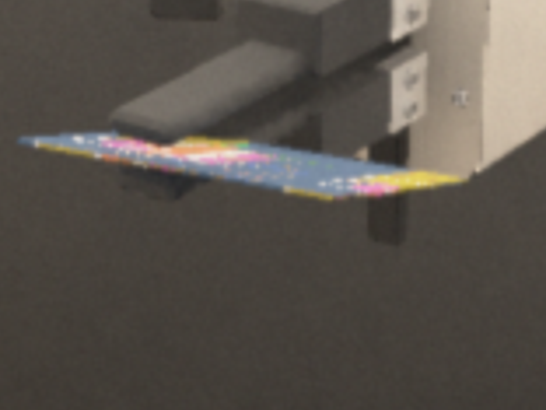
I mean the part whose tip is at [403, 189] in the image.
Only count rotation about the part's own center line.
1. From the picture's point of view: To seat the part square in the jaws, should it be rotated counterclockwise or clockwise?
Counterclockwise
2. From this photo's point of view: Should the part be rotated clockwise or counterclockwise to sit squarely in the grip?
Counterclockwise
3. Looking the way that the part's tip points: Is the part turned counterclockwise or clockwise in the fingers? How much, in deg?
17° counterclockwise
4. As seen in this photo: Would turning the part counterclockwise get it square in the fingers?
Yes
